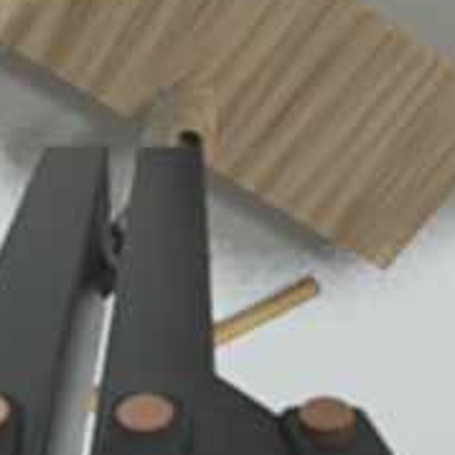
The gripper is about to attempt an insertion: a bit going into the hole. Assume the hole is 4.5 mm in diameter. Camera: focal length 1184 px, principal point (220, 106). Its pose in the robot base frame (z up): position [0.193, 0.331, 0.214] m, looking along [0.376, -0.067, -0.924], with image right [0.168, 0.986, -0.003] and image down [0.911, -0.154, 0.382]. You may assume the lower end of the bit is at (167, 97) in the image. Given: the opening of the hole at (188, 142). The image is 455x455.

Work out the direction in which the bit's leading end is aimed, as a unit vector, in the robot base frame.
[0.01, 0.07, -1.00]
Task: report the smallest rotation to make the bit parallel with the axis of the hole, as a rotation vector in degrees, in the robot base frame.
[-4, 1, 0]
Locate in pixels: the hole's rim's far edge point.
(187, 154)
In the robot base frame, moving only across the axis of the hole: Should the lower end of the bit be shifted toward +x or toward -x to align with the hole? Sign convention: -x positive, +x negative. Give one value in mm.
-9.0
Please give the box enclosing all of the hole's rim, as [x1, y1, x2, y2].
[175, 130, 201, 154]
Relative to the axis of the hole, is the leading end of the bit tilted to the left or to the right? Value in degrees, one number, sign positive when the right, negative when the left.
4
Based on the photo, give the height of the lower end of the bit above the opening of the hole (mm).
0.3 mm
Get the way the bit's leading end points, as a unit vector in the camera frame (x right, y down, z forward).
[0.07, -0.38, 0.92]
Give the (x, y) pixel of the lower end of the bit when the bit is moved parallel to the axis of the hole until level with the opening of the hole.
(167, 96)
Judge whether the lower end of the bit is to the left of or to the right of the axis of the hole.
left
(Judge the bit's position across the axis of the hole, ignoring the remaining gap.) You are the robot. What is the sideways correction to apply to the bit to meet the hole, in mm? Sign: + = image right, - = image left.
+4.3 mm
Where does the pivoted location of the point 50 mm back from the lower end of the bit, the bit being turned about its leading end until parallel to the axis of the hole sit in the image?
(149, 242)
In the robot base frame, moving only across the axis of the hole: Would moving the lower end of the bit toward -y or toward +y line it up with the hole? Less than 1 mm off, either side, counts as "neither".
+y
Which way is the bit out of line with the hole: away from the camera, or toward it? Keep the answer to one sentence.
It is out of line toward the camera.
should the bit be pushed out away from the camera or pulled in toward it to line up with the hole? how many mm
pushed out away from the camera, 8.1 mm
